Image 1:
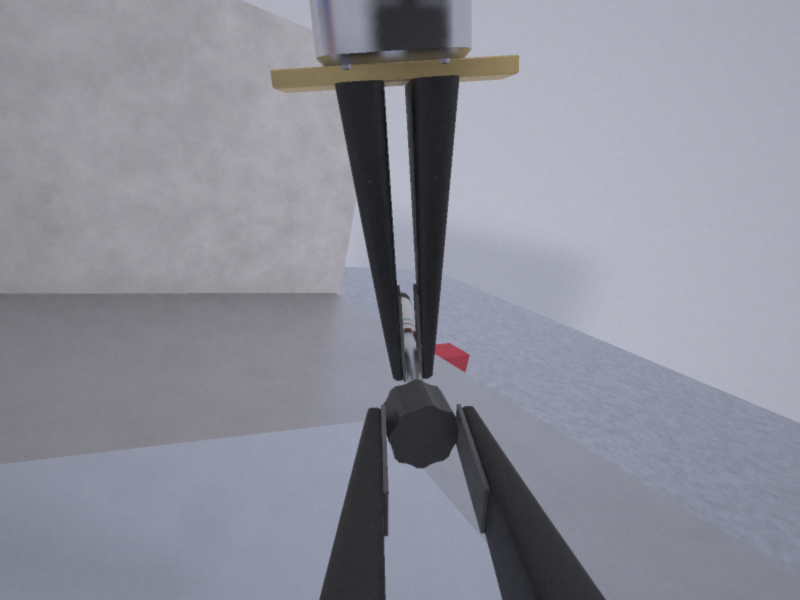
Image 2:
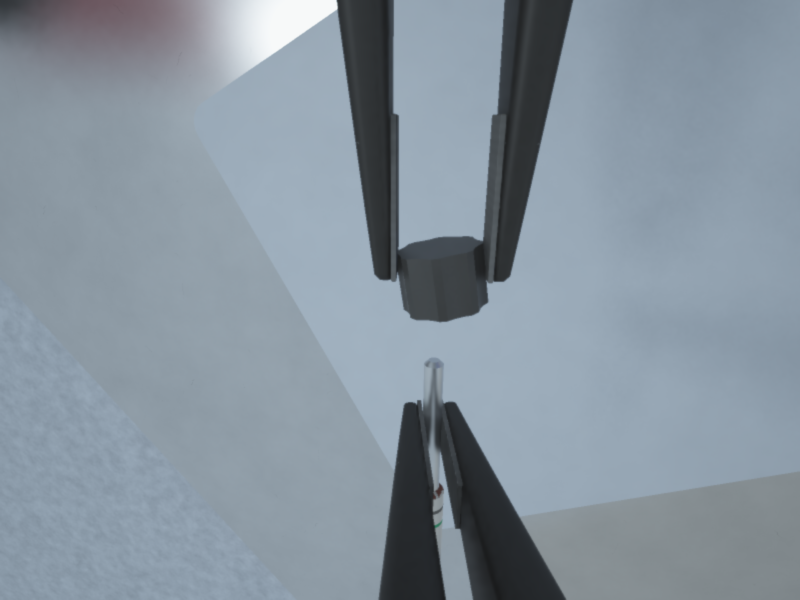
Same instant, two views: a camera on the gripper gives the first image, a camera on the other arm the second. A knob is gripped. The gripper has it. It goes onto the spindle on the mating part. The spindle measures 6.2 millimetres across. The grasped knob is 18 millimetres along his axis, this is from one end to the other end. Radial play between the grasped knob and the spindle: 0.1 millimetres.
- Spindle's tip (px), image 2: (434, 359)
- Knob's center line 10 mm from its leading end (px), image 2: (441, 272)
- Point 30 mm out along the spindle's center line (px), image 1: (423, 432)
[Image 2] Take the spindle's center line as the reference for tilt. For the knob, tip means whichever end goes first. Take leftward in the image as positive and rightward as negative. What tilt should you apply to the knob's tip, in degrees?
9°
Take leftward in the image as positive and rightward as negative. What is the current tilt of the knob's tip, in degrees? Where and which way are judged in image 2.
-9°
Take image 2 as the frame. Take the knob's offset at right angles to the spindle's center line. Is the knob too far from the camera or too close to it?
Too close to the camera, by 2 mm.
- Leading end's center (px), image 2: (445, 305)
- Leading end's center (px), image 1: (413, 408)
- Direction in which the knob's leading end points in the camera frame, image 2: [0.15, 0.93, 0.34]
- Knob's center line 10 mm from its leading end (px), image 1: (419, 424)
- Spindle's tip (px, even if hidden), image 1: (415, 387)
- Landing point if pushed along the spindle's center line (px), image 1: (409, 382)
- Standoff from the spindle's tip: 19 mm
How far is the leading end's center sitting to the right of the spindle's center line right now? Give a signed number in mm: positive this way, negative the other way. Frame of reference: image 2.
+3
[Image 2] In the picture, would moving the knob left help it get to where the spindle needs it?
Yes
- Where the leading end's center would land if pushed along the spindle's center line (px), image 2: (443, 363)
